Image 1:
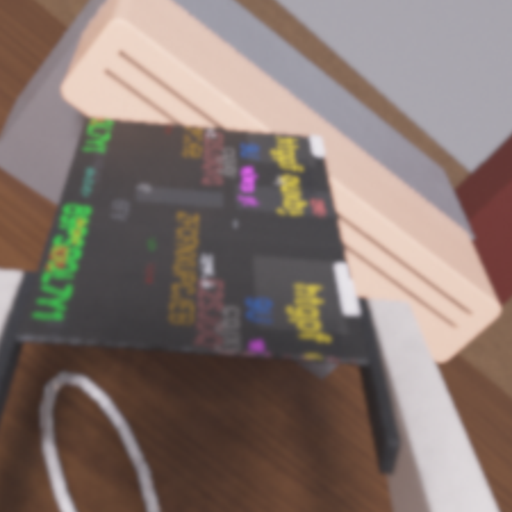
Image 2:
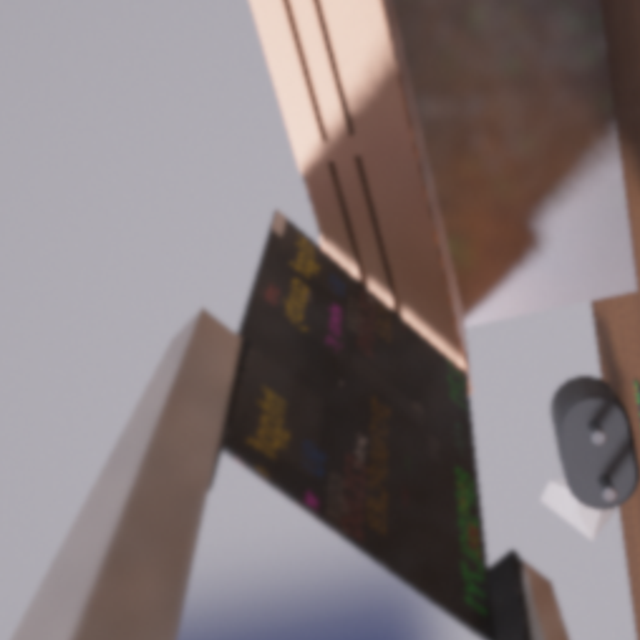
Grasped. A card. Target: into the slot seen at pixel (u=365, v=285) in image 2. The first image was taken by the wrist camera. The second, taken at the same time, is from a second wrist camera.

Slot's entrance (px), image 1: x=215, y=123
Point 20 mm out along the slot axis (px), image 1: x=214, y=160
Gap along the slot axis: 2 mm
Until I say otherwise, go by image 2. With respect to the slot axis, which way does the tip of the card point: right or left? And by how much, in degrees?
0°
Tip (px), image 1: x=204, y=127
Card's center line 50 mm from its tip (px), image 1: x=199, y=235
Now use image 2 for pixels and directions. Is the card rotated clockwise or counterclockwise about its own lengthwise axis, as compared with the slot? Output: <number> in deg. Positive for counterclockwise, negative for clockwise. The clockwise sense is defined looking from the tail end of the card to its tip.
33
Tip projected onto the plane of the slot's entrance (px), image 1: x=204, y=124
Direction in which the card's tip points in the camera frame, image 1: [-0.02, -0.52, 0.85]
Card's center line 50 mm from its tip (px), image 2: x=368, y=417
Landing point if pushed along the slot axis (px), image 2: x=375, y=291
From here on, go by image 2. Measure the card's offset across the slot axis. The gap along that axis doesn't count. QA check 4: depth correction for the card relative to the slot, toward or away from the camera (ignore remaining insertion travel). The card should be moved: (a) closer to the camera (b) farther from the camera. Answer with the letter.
a
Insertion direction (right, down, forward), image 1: [-0.02, -0.52, 0.85]
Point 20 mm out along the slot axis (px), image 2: x=361, y=327
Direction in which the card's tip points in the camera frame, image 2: [-0.02, -0.52, 0.85]
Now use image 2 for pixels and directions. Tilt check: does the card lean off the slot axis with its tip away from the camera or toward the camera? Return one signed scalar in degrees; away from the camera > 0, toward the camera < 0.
0
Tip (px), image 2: x=375, y=295
